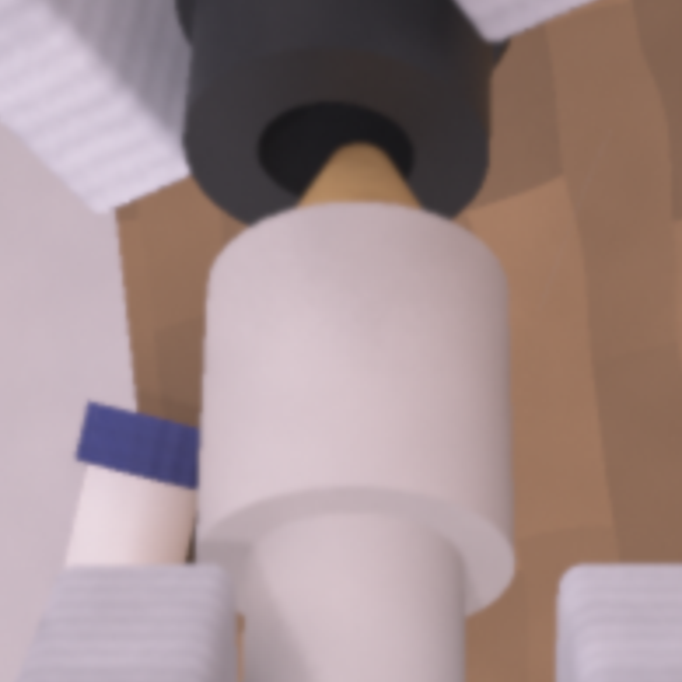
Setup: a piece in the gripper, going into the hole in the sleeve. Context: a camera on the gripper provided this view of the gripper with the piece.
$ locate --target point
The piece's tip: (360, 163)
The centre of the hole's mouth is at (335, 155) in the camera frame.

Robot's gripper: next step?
Tilt the piece's rear end 2 deg left, pivoting on its tip. Shift the piece 1.6 mm left. Then push it straight in.
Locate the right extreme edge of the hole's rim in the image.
(414, 160)
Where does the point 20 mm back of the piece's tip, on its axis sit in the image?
(356, 428)
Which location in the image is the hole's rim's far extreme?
(333, 204)
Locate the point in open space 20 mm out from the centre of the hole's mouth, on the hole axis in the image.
(318, 419)
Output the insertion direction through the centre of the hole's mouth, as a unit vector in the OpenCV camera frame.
[0.04, -0.92, 0.40]
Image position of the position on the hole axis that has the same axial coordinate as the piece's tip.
(335, 157)
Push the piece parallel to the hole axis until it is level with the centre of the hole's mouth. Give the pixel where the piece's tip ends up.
(360, 161)
